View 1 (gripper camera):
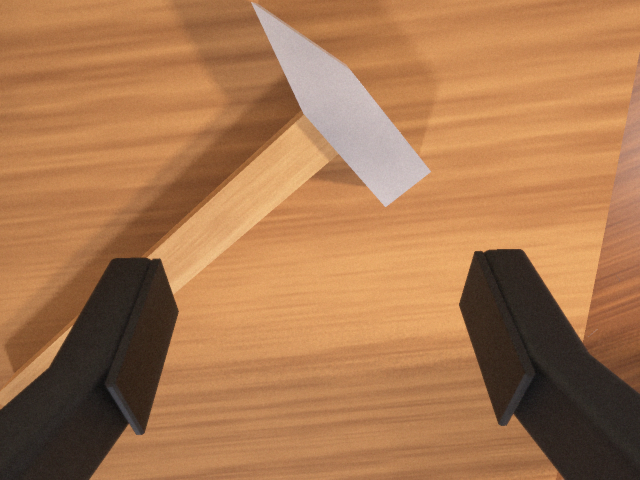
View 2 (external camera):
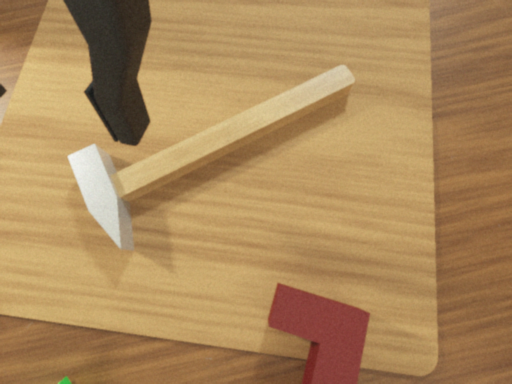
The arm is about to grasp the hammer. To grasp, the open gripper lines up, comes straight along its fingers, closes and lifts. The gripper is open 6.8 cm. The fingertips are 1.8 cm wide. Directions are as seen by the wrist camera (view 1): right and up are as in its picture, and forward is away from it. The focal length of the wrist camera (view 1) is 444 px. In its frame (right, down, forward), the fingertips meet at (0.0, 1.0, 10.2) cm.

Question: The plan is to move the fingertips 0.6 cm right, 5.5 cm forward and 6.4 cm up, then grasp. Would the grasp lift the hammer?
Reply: Yes

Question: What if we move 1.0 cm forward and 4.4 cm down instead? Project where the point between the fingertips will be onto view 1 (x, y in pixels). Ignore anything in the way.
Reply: (318, 451)

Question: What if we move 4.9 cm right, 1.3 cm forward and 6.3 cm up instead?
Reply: (507, 34)

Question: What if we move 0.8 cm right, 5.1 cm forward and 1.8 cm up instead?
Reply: (342, 216)
